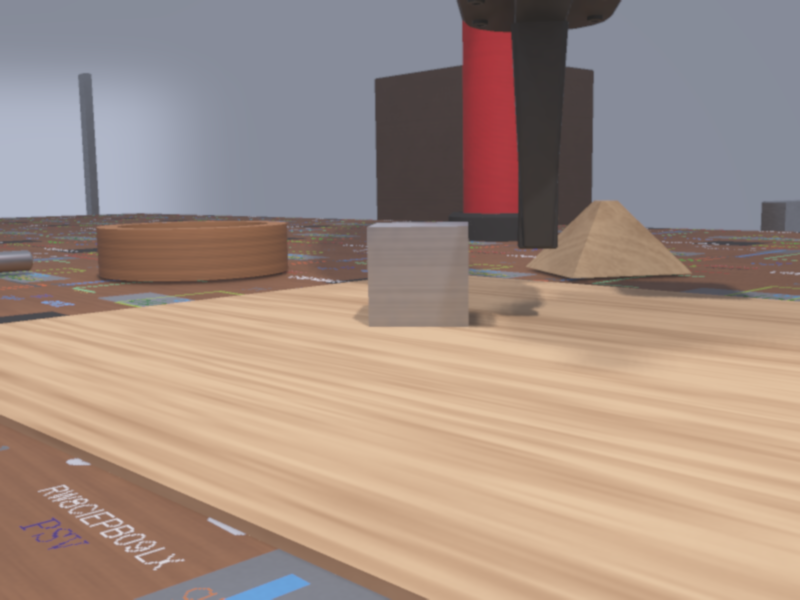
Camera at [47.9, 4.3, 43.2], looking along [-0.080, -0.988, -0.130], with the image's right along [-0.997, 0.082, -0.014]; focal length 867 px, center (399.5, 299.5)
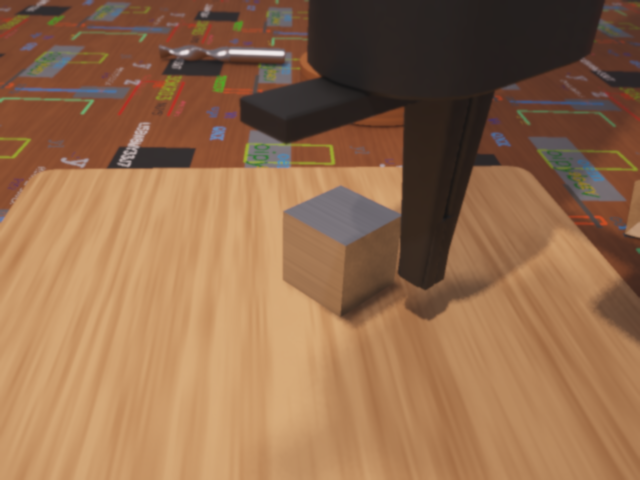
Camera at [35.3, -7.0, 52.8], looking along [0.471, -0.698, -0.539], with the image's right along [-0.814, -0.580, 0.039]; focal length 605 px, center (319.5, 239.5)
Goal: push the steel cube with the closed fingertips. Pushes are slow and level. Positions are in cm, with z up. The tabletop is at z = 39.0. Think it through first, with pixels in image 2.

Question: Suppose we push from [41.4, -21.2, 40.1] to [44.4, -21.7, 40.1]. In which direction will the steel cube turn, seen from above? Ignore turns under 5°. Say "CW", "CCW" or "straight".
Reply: Center of mass: [340, 248]
Path: [403, 321] to [335, 280]
Looking along the push, its line passes 1.1 cm left of the center of mass.
Pushing on the left turns it clockwise.
Answer: CW
